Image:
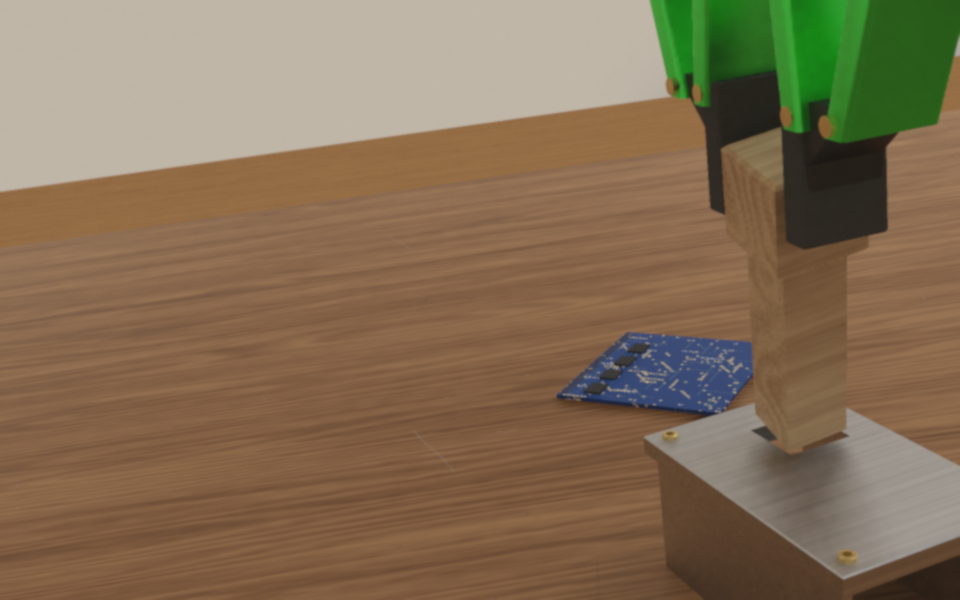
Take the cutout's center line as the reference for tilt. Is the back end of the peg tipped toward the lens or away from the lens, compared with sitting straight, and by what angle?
Toward the lens, 16.8°
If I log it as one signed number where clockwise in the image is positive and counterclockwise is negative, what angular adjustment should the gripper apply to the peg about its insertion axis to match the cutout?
-4.9°
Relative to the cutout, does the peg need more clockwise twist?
No.
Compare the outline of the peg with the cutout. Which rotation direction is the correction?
Counterclockwise
